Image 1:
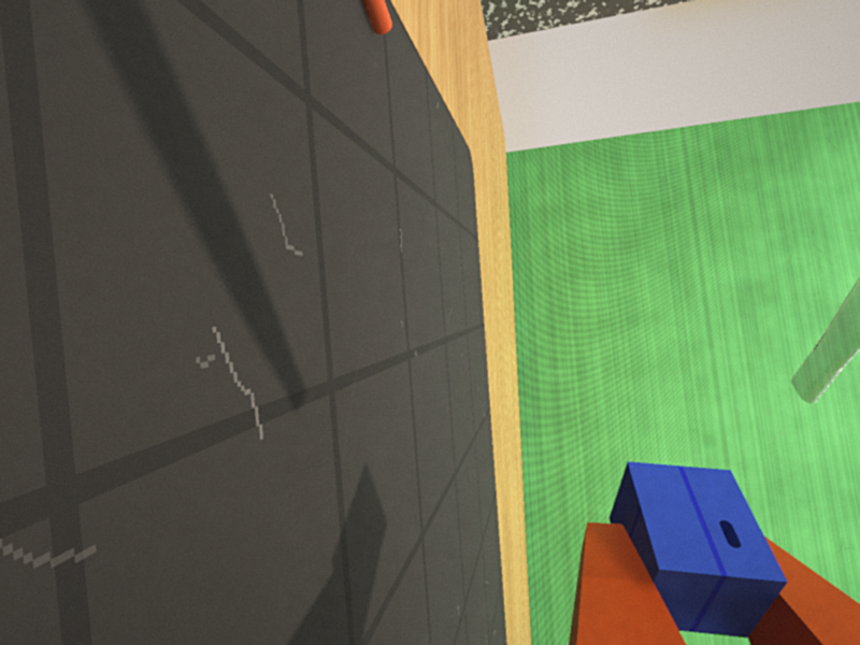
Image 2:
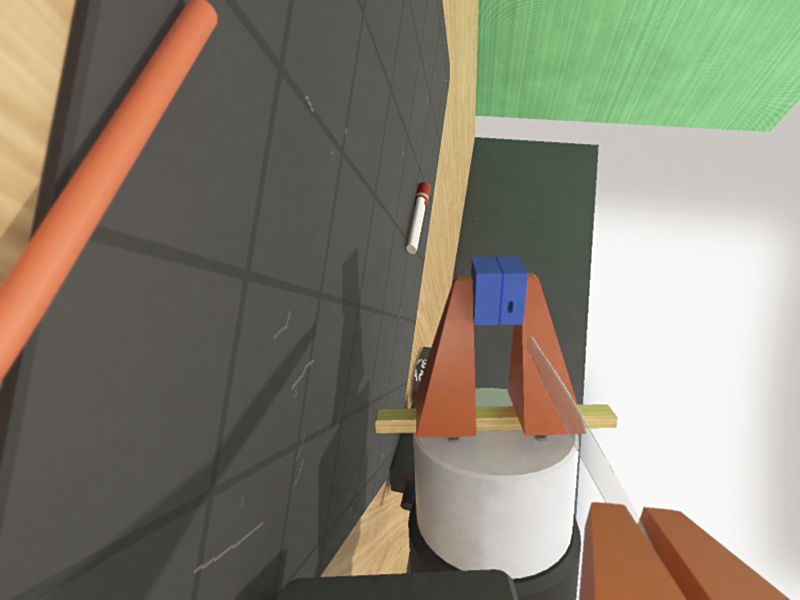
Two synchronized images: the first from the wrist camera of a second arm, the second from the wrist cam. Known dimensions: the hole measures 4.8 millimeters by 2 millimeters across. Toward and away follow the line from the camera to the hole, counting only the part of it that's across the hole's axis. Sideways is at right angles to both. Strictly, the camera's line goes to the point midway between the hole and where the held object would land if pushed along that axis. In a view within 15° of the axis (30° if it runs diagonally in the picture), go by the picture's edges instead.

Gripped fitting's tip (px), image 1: [802, 391]
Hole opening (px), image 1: [730, 533]
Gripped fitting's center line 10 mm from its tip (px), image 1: [849, 329]
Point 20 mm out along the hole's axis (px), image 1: [781, 441]
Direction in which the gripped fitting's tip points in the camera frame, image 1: [-0.10, 0.80, 0.60]
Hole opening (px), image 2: [510, 307]
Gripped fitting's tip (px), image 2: [529, 342]
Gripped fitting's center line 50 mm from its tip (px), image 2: [604, 478]
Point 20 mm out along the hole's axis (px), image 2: [522, 335]
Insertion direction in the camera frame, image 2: [0.03, -0.44, 0.90]
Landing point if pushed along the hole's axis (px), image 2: [512, 302]
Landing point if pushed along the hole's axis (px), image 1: [729, 523]

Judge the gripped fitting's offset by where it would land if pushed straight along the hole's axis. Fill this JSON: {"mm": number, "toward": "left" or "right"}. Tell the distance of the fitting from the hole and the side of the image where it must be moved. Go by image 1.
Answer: {"mm": 1, "toward": "right"}

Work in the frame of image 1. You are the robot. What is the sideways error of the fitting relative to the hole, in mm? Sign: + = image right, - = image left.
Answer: -1 mm

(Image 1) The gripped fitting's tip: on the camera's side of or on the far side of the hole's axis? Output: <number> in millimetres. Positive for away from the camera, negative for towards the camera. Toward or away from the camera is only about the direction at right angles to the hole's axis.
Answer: 2

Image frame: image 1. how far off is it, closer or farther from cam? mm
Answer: farther, 2 mm

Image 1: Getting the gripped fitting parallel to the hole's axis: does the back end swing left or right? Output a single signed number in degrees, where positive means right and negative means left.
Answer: -6

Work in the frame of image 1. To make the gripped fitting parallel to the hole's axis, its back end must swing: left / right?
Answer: Left

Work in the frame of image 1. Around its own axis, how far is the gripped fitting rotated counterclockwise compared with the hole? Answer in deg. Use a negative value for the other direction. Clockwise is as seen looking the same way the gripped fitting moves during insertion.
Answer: -3

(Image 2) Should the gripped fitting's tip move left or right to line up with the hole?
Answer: Left

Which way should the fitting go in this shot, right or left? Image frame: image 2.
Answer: It should go left.
